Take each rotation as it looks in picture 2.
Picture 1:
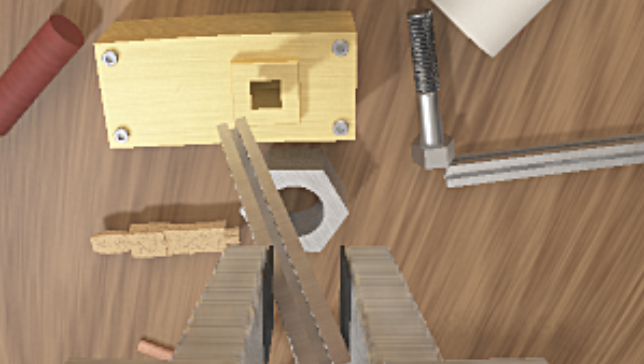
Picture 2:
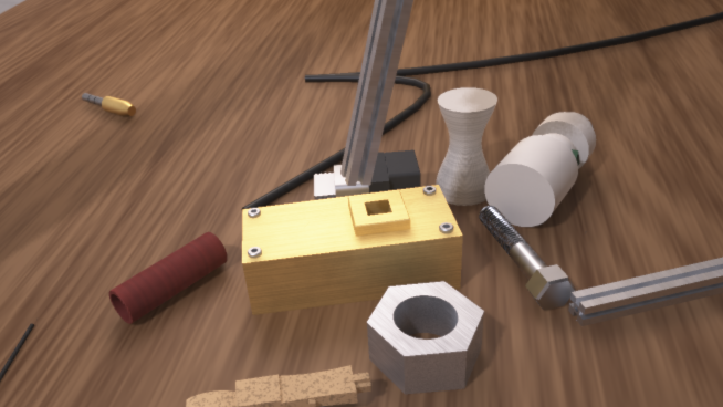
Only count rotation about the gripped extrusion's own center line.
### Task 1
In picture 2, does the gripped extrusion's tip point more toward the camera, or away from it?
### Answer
away

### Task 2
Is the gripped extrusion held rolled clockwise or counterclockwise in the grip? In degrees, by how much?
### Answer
counterclockwise, 12°

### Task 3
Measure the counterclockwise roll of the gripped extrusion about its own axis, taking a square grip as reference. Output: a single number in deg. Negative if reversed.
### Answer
+12
